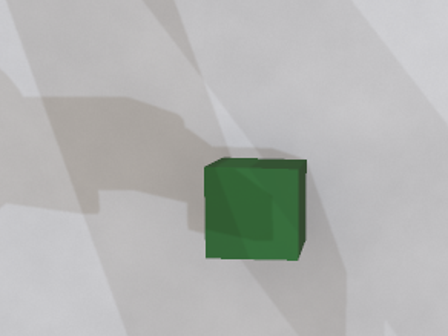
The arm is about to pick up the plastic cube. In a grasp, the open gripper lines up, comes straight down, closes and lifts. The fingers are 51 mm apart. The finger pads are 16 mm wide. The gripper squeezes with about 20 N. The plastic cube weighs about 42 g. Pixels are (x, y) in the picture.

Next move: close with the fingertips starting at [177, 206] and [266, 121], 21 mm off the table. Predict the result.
It slips out as the fingers close.
